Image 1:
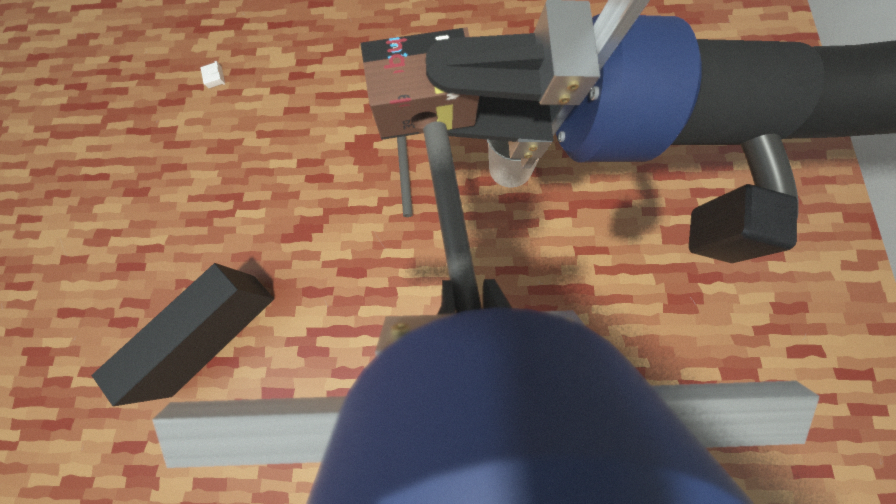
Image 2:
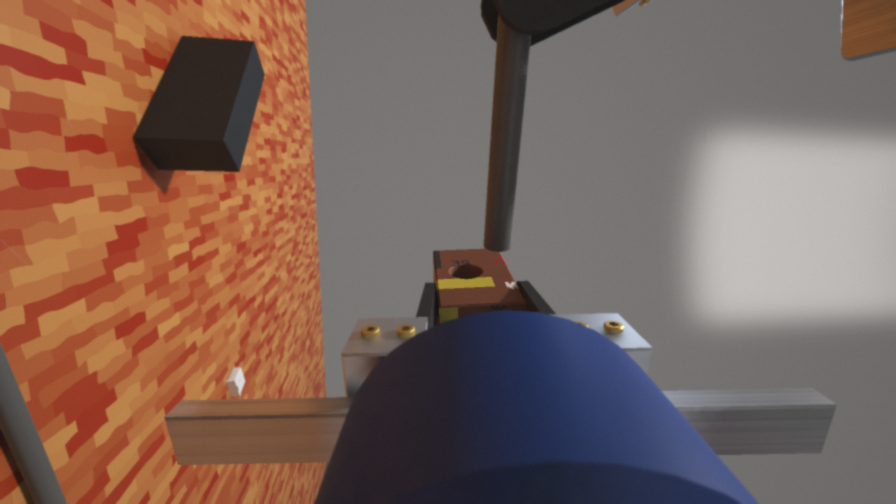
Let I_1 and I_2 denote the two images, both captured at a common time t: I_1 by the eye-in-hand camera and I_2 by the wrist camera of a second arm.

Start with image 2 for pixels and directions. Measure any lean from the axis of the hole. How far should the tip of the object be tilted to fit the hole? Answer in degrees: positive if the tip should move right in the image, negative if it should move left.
+2°

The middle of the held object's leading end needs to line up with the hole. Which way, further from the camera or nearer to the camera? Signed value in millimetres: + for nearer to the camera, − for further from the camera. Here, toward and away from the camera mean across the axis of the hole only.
-1

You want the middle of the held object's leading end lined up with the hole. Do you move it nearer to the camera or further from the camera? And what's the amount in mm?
Further, 1 mm

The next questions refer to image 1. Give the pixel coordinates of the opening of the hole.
(424, 120)

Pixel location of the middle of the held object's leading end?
(434, 128)

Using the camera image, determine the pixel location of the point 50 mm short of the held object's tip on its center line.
(457, 247)

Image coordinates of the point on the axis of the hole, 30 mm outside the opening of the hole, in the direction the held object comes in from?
(436, 184)

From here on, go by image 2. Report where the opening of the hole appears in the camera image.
(465, 271)

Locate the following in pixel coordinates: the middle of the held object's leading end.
(496, 246)

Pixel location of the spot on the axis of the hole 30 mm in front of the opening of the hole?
(466, 191)

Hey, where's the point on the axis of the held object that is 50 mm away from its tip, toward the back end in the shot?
(509, 91)

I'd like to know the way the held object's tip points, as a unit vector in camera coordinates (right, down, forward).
[-0.02, 0.92, 0.40]

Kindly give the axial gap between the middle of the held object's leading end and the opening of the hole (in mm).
11 mm

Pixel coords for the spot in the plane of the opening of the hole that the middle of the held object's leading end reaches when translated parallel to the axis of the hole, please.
(495, 273)

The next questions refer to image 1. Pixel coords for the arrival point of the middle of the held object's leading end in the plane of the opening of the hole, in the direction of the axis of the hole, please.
(430, 105)
